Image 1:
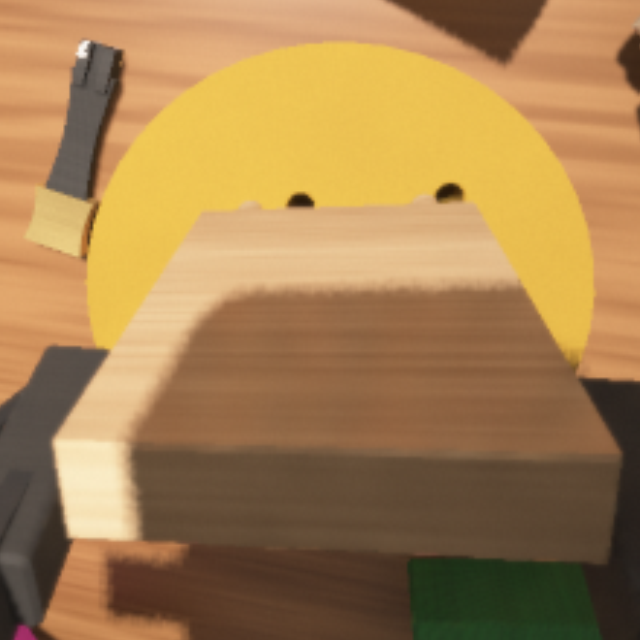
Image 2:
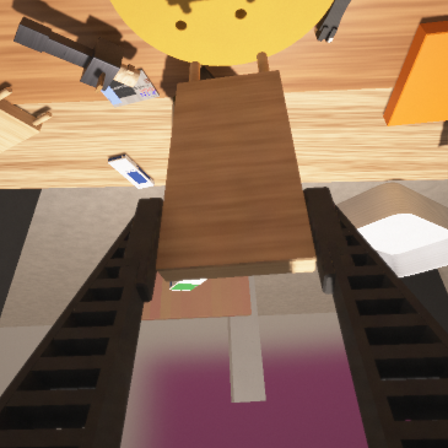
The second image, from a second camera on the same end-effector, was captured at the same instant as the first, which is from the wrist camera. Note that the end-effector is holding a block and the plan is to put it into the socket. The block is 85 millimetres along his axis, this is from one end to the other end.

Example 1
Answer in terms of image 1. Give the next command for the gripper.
Tilt the block's tail end 4° up in the image, pivoting on its tip. Shift the block 6.5 mm right and 3.0 mm down in the image. Then slide it straight in.

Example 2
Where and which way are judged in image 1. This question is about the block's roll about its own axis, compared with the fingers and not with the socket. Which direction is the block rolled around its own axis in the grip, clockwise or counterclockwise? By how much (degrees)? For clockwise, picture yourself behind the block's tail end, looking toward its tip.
4° counterclockwise
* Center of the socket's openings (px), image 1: [373, 202]
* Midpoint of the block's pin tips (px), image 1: [335, 209]
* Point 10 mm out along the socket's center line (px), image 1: [374, 212]
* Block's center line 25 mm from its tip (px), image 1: [333, 254]
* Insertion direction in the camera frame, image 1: [0.21, -0.31, 0.93]
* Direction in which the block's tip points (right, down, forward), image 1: [0.18, -0.37, 0.91]
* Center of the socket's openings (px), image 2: [210, 20]
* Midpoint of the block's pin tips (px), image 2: [228, 59]
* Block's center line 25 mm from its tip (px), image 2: [229, 101]
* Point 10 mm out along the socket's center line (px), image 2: [211, 33]
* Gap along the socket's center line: 24.9 mm
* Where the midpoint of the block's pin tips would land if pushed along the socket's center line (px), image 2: [225, 24]
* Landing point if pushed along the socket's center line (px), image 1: [340, 185]

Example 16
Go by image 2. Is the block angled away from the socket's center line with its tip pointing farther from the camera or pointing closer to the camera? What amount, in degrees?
4° farther

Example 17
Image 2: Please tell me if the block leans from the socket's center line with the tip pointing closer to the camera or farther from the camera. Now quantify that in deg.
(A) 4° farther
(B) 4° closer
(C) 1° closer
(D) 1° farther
A

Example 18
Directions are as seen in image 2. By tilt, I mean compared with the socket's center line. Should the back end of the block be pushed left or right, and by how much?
Right, 2°
